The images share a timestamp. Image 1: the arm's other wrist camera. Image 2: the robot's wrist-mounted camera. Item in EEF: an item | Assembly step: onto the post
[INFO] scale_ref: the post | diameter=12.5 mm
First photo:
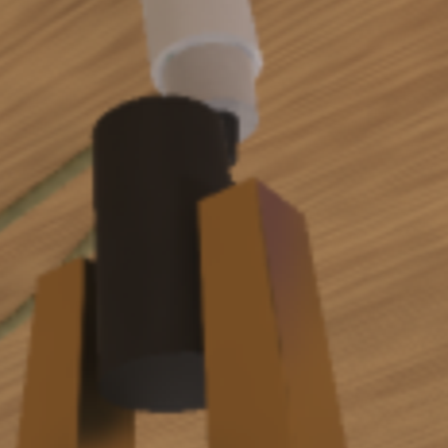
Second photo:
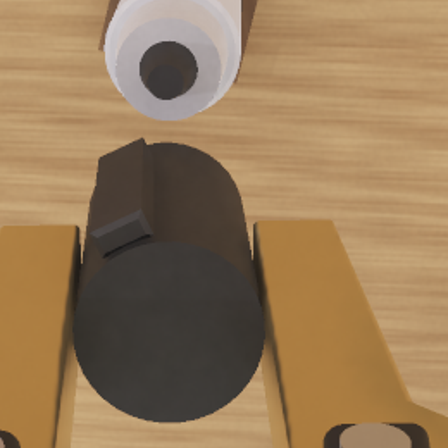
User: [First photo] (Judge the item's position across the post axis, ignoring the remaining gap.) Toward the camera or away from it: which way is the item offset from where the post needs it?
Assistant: Toward
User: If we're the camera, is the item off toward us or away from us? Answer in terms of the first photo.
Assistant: toward us
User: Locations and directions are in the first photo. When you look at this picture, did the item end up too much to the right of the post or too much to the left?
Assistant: left
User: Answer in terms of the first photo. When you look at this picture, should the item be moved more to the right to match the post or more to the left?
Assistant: right
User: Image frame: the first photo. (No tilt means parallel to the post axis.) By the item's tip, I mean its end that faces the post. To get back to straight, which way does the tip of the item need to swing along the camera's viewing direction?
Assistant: Away from the camera
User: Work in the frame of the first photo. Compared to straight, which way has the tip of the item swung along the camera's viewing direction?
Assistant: Toward the camera
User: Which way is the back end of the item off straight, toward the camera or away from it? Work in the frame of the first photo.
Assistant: Away from the camera, by 2°.
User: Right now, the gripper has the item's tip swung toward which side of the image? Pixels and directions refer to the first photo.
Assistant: Right
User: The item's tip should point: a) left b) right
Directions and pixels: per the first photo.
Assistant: a
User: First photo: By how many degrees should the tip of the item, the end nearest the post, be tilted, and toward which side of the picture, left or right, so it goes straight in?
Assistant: 3° to the left
